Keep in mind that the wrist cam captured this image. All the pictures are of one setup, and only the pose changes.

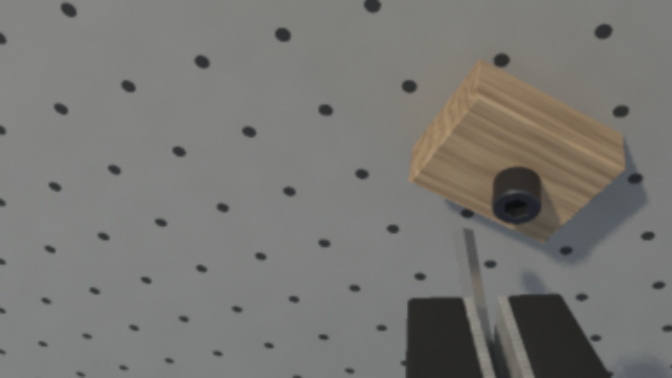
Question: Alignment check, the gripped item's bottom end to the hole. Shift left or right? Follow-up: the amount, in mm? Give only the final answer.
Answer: 8.7 mm right
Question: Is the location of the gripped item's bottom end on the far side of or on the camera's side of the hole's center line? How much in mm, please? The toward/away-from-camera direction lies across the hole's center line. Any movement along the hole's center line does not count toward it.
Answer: 5.1 mm to the far side
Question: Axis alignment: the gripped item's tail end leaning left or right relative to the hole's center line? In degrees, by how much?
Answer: 10° right
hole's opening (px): [516, 209]
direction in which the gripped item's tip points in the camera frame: [-0.04, -0.82, 0.57]

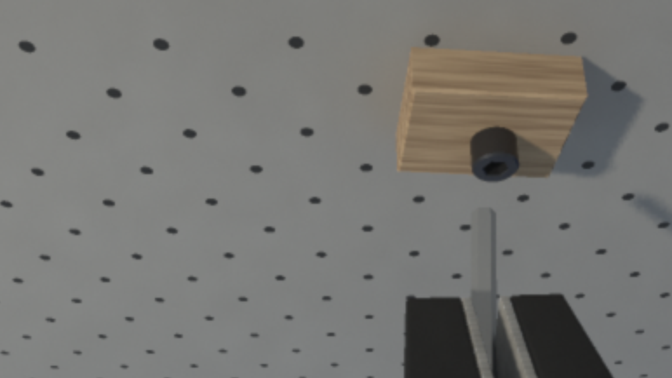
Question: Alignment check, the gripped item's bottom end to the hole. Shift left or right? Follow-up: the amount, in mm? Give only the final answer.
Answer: 2.6 mm right
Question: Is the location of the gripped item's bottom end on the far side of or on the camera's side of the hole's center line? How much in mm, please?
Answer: 2.0 mm to the camera's side
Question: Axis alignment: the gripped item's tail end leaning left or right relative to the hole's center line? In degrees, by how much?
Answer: 4° left
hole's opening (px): [495, 169]
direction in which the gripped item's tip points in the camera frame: [0.05, -0.94, 0.33]

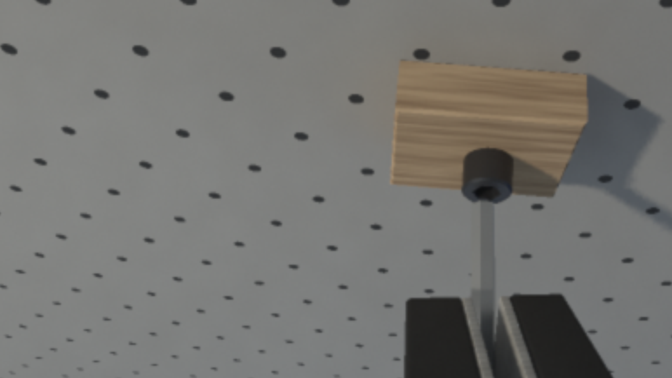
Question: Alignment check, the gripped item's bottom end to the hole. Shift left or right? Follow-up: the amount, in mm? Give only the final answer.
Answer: 0.5 mm right
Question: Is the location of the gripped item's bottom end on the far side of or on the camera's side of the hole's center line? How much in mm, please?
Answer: 1.4 mm to the far side
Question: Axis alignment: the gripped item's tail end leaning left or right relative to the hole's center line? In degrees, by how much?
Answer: 3° right
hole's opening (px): [486, 193]
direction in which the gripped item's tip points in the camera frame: [0.03, -0.98, 0.21]

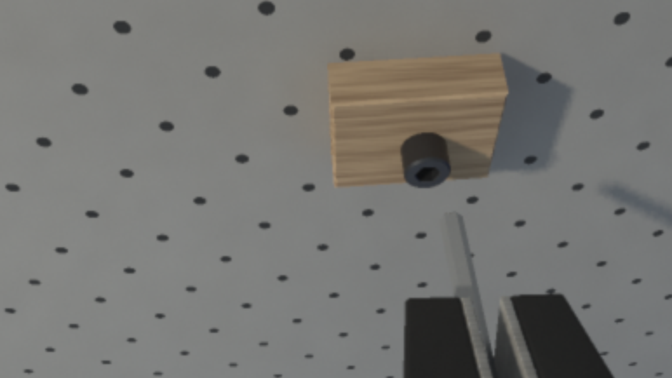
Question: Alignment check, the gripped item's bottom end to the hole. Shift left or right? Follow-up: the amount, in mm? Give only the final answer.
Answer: 2.7 mm left
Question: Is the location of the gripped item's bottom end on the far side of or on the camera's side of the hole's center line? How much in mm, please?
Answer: 1.2 mm to the far side
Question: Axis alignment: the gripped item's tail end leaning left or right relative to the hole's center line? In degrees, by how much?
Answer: 2° right
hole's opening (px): [427, 175]
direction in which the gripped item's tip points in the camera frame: [-0.14, -0.91, 0.38]

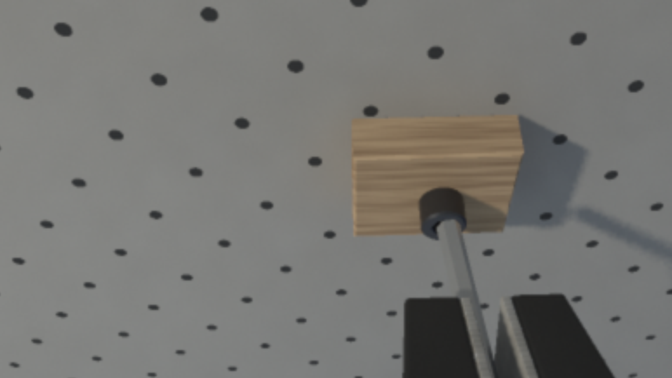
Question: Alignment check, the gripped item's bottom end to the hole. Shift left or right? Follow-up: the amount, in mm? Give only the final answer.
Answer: 0.7 mm left
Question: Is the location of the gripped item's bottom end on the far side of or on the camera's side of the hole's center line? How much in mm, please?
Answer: 4.8 mm to the camera's side
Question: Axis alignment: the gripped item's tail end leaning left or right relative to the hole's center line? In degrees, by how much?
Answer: 6° right
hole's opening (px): [443, 228]
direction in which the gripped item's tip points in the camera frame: [-0.14, -0.87, 0.47]

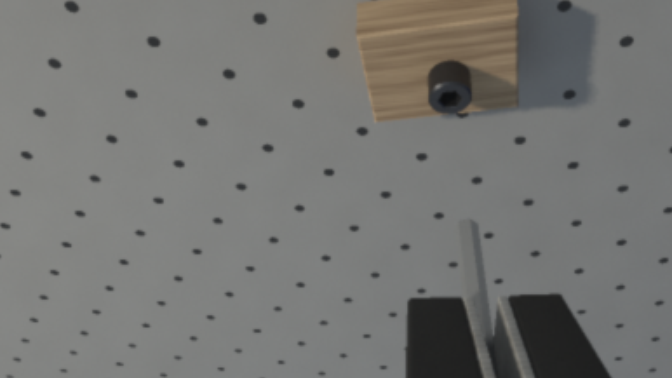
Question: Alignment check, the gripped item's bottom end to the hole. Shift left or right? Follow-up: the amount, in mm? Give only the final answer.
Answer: 1.8 mm left
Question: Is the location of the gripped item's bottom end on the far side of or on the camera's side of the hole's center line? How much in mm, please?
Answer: 1.3 mm to the far side
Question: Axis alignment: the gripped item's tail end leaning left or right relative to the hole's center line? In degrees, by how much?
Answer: 3° right
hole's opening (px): [450, 99]
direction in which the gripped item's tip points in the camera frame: [-0.04, -0.87, 0.49]

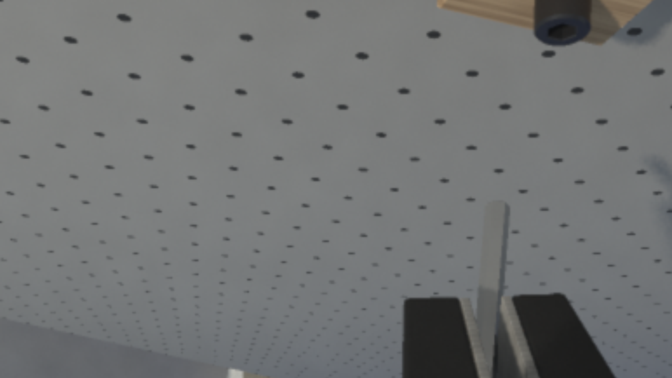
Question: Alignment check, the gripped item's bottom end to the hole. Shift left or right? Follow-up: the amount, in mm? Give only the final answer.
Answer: 8.8 mm right
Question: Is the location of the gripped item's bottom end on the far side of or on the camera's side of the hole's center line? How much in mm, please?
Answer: 16.0 mm to the far side
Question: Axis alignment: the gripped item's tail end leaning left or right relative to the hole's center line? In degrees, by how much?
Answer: 2° left
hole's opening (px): [561, 32]
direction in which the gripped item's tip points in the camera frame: [0.11, -0.97, 0.21]

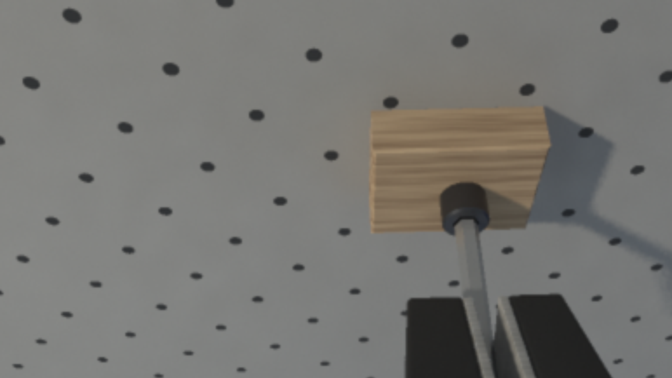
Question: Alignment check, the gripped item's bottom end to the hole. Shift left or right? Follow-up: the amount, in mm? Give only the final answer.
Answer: 0.0 mm
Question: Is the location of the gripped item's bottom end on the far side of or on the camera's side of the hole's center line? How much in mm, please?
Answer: 0.0 mm
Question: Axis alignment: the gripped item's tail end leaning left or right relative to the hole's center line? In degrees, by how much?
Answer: 0°
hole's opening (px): [466, 224]
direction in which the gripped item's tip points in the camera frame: [-0.04, -0.87, 0.49]
